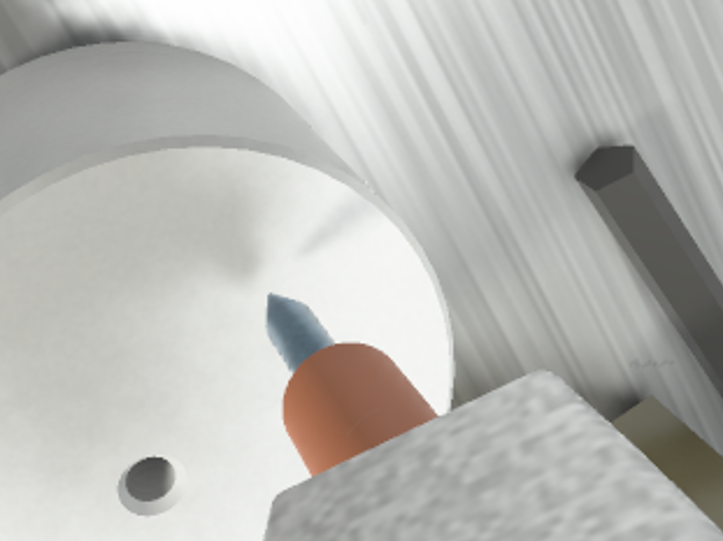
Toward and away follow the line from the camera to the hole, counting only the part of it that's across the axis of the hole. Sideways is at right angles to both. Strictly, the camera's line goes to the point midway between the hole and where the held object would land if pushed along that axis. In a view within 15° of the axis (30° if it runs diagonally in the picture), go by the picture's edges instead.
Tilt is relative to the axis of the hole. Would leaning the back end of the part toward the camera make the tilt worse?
Yes

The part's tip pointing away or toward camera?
away

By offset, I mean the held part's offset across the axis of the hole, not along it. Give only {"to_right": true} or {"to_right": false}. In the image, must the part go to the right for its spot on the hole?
{"to_right": false}

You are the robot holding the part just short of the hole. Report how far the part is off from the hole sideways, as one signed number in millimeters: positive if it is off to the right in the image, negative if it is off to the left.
+17 mm

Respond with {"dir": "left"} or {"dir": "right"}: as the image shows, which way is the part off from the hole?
{"dir": "right"}

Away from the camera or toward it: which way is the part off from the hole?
toward

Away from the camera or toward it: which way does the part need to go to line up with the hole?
away

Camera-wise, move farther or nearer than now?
Farther
